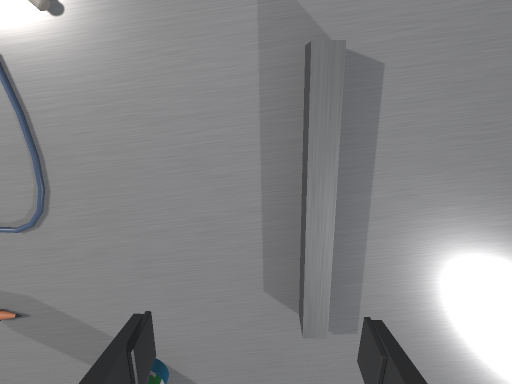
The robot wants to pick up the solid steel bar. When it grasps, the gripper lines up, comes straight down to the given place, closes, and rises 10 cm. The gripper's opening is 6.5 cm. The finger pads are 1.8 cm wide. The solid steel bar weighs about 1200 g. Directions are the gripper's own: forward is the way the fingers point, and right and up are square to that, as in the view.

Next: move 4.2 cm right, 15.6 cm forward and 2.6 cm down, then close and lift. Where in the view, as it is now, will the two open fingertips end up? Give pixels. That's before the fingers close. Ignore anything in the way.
(271, 214) and (352, 216)

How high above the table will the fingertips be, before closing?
1.3 cm

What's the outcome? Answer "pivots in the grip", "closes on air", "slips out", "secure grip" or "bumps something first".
secure grip
